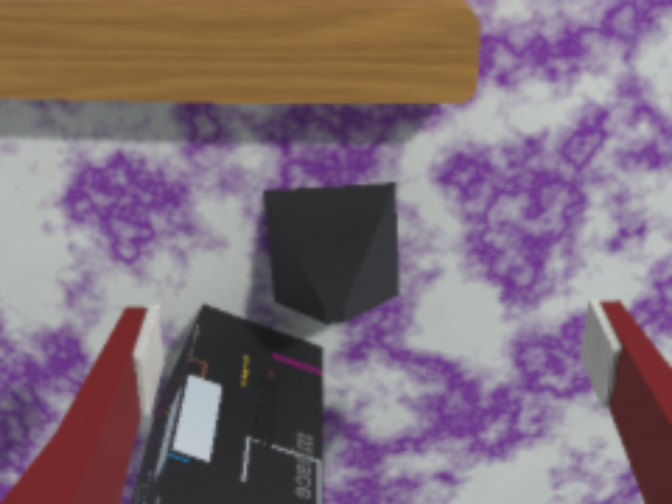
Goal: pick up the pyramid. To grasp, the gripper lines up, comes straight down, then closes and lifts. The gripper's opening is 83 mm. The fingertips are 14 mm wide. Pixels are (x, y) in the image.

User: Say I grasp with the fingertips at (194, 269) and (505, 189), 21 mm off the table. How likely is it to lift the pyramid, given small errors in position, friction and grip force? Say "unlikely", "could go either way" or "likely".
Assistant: could go either way
